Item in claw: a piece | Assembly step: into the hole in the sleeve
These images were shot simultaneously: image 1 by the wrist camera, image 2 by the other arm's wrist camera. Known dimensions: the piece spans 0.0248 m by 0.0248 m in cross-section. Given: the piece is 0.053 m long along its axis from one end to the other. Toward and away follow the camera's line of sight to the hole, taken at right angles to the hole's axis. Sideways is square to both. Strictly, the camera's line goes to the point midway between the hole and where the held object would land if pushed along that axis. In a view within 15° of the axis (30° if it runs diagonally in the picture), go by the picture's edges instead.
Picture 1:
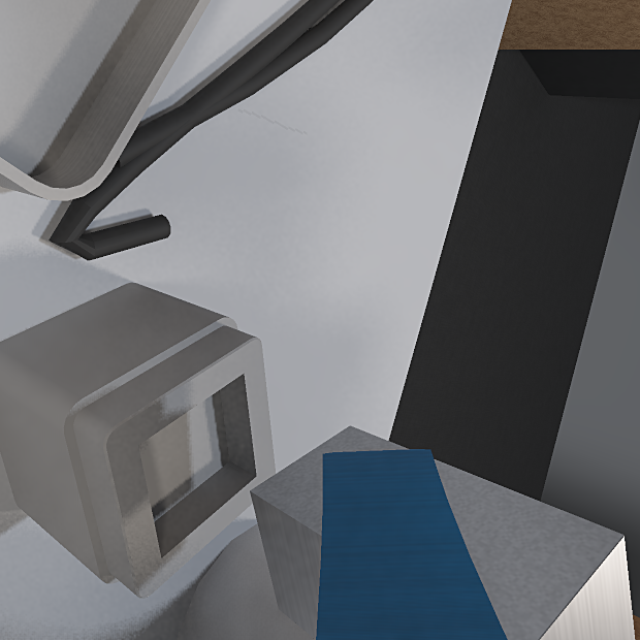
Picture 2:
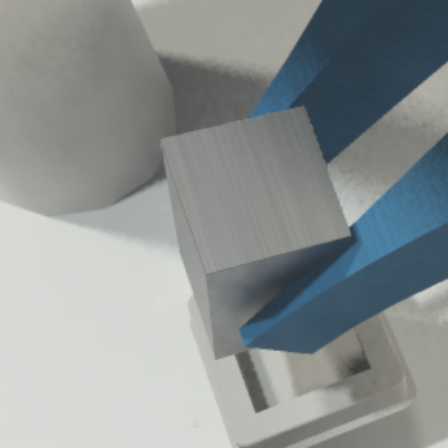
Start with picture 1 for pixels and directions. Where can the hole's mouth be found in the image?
x=204, y=462
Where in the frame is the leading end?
x=315, y=513
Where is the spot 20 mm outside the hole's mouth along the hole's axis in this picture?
x=274, y=503
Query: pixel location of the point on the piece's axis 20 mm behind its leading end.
x=393, y=559
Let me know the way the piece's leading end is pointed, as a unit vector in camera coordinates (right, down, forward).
[-0.62, -0.04, 0.78]
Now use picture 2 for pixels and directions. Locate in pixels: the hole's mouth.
x=294, y=339
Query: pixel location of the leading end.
x=254, y=290
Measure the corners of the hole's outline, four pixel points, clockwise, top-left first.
x=218, y=310, x=330, y=268, x=371, y=368, x=255, y=413
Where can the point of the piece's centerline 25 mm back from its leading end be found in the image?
x=255, y=248
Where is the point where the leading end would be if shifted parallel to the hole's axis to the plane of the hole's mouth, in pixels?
x=279, y=341
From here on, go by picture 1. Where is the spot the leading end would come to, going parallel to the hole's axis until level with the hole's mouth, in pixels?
x=215, y=456
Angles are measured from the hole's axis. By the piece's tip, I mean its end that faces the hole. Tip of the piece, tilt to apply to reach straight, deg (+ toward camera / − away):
15°
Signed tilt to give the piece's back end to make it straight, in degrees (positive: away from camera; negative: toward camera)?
+15°
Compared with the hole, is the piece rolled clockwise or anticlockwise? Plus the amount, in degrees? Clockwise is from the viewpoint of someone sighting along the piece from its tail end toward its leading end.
1° clockwise
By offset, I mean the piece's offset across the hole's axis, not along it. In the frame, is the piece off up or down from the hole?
up
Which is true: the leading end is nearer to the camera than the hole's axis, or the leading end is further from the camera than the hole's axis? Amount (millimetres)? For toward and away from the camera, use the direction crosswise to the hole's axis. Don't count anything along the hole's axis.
3 mm further
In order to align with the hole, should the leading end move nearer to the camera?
yes
